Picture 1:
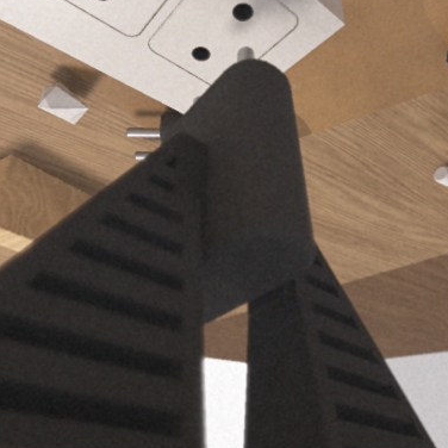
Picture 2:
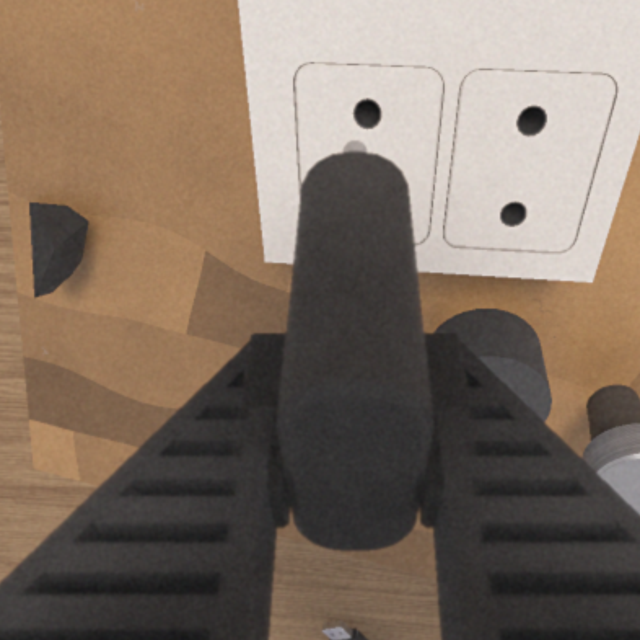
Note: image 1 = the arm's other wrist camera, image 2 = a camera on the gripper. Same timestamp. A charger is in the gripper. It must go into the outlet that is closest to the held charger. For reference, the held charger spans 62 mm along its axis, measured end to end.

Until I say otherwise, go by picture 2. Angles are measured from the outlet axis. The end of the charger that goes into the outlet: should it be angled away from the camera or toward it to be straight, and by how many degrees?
Away from the camera, 8°
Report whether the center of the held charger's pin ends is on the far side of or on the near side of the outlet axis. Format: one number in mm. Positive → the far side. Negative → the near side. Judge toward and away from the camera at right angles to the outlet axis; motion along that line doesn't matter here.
0.8
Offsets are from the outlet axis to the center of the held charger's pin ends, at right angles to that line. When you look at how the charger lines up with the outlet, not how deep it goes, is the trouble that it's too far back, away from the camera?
Yes
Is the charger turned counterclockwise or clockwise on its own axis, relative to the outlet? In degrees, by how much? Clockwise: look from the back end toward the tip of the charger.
0°
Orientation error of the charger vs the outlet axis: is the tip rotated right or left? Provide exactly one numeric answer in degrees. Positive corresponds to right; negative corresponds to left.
-8
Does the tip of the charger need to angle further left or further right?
Further right
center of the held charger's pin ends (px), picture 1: [222, 78]
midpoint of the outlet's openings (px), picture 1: [220, 34]
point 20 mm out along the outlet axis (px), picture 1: [218, 87]
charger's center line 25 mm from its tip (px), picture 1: [221, 142]
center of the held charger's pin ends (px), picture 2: [355, 198]
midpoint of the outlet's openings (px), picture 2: [366, 162]
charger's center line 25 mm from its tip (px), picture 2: [355, 286]
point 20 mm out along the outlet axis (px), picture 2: [356, 202]
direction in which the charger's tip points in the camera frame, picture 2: [0.00, -0.78, 0.63]
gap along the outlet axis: 16.8 mm
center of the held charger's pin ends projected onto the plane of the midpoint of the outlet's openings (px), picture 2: [363, 165]
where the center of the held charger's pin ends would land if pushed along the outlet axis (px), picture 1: [223, 34]
